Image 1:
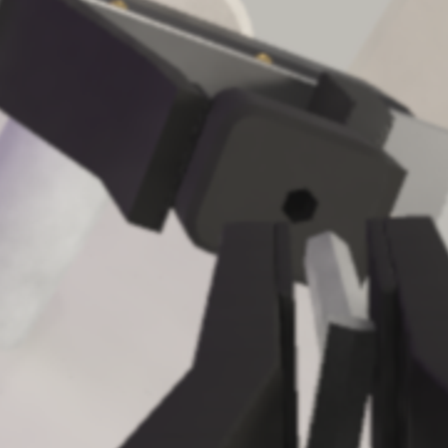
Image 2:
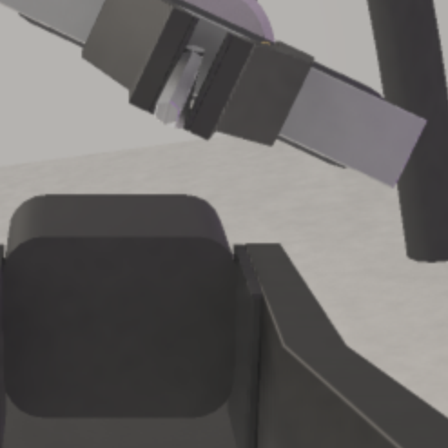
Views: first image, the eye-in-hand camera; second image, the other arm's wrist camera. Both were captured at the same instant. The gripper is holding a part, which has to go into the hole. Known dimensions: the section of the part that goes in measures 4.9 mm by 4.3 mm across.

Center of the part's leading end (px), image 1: (325, 252)
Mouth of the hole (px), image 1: (300, 205)
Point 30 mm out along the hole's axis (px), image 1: (349, 261)
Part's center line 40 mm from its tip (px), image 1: (346, 343)
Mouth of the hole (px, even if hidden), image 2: (101, 276)
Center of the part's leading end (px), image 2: (166, 113)
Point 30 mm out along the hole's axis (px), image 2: (96, 198)
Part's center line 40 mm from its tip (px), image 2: (190, 62)
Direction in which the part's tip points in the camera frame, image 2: [-0.20, 0.23, -0.95]
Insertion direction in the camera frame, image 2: [0.00, 0.23, -0.97]
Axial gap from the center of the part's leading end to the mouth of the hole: 60.2 mm
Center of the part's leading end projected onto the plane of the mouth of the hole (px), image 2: (203, 237)
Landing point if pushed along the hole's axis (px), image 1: (231, 142)
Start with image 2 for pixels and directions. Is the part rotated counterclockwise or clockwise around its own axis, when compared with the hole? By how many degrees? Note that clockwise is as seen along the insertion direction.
Counterclockwise, 12°
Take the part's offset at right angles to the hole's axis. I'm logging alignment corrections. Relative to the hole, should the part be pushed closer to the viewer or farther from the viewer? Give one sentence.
It should be pushed farther from the viewer.
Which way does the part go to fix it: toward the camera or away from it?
Away from the camera, 3.0 mm.
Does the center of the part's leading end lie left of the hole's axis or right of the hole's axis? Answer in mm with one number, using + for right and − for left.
13.9
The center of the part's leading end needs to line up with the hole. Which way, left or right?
Left
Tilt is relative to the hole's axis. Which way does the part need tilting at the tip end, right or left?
Right
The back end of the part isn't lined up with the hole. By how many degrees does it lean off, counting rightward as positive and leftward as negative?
+11°
